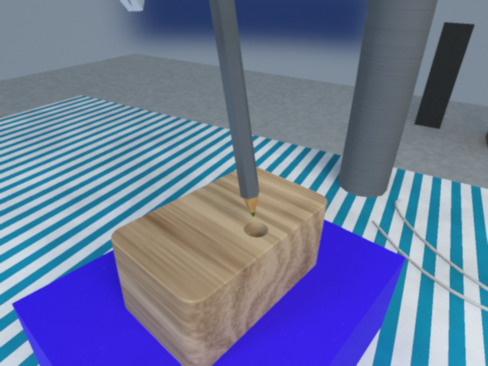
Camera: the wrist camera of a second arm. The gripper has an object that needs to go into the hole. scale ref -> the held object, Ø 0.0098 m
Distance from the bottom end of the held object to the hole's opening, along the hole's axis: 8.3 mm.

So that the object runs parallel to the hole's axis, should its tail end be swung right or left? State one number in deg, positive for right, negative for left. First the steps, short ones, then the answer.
Lower end at (253, 216)
50 mm back along its center line: (239, 120)
If it were straight, that would be at (258, 121)
The difference has a component of 19.5 px left
At about 2.3 px/mm, that's 19.5 / 2.3 = 8.5 mm
Its tail end leans asin(8.5 / 50) = 10° that way, so its lower end points right
Answer: +10

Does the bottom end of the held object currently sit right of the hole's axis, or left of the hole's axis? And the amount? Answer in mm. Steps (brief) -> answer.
Lower end at (253, 216), hole at (256, 229)
Gap along the axis ≈ 8.3 mm
Pushed straight in, it lands at (252, 229)
Its miss has a component of 3.3 px left
Scale that way ≈ 1.94 px/mm
Offset = 3.3 / 1.94 = 1.7 mm
Answer: Left, 1.7 mm

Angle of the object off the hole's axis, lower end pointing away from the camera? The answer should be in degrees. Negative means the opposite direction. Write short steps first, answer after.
Lower end at (253, 216)
50 mm back along its center line: (239, 120)
If it were straight, that would be at (258, 121)
The difference has a component of 2.3 px away from the camera
At about 0.8 px/mm, that's 2.3 / 0.8 = 2.9 mm
Its tail end leans asin(2.9 / 50) = 3° that way, so its lower end points toward the camera
Answer: -3
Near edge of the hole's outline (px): (255, 237)
